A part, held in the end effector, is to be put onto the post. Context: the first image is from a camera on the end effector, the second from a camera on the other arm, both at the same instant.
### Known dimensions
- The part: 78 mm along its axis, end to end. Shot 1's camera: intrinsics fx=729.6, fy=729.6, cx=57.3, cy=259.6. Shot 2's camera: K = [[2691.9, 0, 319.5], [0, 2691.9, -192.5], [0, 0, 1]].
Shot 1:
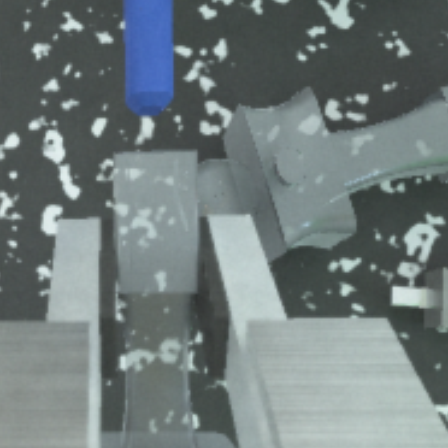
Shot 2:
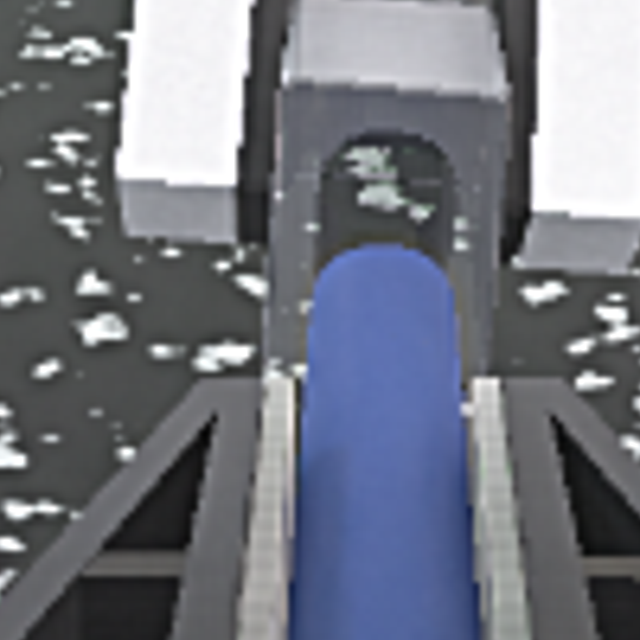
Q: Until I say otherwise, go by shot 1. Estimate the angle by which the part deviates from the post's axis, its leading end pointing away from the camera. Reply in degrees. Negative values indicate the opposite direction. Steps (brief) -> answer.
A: If it were straight, the part would be seen about 80° from end-on
It's seen about 80° from end-on
Its rear end leans 80 - 80 = 0°
=> 0

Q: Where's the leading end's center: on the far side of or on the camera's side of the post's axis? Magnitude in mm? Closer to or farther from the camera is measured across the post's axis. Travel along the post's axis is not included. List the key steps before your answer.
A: Shot 1: leading end at (152, 160), post at (149, 111)
Shot 2: leading end at (385, 232), post at (382, 340)
Let g be the gap along the axis, d the offset away from shot 1's camera, and s the offset to the right in shot 1
s ≈ 0.3 mm
In shot 1 it looks 8.1 mm out along the axis: 0.97 g + 0.23 d = 8.1
In shot 2 it looks 6.0 mm out along the axis: 0.34 g - 0.93 d + 0.13 s = 6.0
Solving: g = 9.1 mm, d = -3.1 mm
=> camera's side, 3.1 mm

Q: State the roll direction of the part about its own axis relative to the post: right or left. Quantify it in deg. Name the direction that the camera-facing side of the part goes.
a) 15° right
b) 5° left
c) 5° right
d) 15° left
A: b
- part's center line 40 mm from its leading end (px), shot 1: (157, 398)
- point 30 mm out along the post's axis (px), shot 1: (153, 284)
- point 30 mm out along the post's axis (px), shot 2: (382, 181)
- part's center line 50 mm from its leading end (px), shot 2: (383, 30)
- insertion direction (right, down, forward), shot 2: [-0.02, 0.15, -0.99]
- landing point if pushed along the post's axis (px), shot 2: (385, 284)
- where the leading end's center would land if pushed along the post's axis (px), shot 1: (151, 106)
